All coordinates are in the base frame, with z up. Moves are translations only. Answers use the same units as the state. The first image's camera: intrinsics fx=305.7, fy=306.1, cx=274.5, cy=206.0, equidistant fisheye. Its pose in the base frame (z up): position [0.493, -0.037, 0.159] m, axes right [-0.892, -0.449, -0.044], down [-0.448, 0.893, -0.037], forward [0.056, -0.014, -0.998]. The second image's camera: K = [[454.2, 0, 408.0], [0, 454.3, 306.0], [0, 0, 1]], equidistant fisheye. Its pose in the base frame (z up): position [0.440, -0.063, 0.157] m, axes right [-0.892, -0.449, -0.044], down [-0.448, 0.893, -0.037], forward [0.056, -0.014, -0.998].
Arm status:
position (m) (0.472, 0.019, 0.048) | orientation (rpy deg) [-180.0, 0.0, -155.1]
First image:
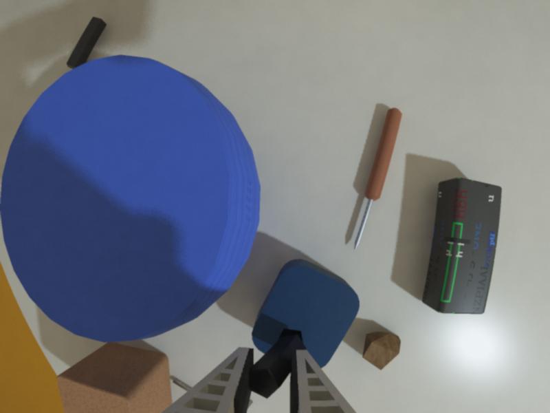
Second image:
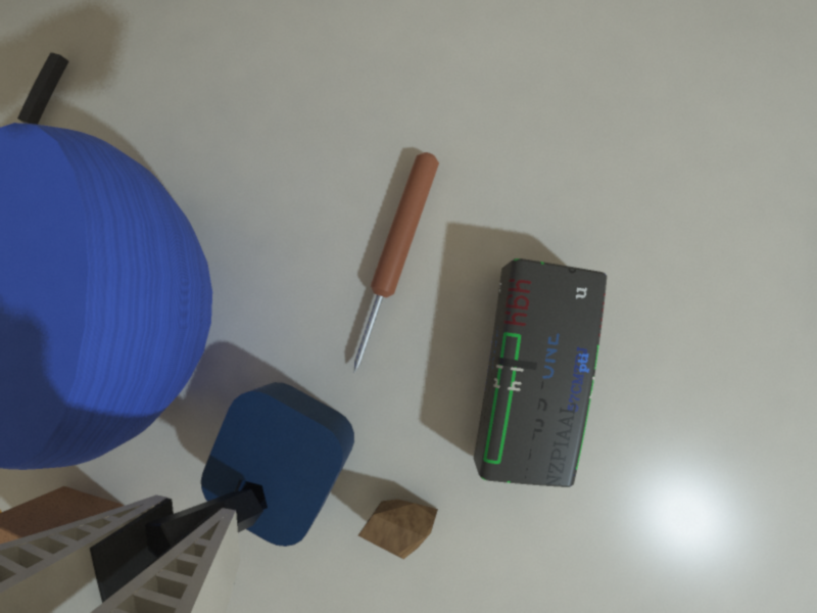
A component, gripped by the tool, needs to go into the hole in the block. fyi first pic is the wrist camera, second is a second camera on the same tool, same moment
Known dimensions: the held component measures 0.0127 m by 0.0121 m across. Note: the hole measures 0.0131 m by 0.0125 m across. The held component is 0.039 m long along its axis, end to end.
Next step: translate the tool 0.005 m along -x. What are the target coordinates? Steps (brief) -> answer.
Now at (0.472, 0.019, 0.048)
Move by (-0.005, 0.000, 0.000)
x: 0.472 - 0.005 = 0.467
y: 0.019 + 0.000 = 0.019
z: 0.048 + 0.000 = 0.048
=> (0.467, 0.019, 0.048)

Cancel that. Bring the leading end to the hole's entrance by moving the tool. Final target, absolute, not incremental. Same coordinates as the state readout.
(0.473, 0.018, 0.044)
